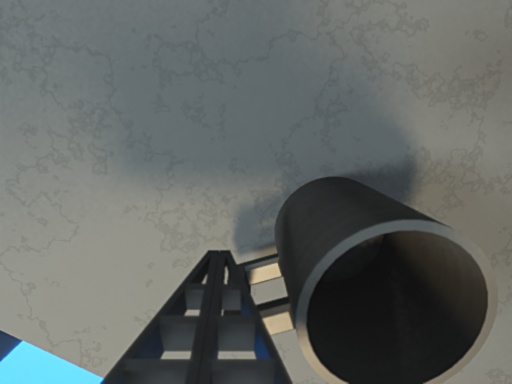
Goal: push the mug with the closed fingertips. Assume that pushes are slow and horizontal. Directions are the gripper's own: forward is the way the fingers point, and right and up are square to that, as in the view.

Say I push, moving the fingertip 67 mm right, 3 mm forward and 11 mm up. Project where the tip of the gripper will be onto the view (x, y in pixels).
[387, 229]

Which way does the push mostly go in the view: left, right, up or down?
right

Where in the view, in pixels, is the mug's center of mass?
[338, 260]

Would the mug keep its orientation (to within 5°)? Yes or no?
No

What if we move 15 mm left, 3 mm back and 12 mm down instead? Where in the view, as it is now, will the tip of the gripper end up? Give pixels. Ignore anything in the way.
[183, 279]

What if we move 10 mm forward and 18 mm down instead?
[222, 270]

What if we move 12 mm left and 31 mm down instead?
[194, 306]

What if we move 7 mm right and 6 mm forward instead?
[237, 244]
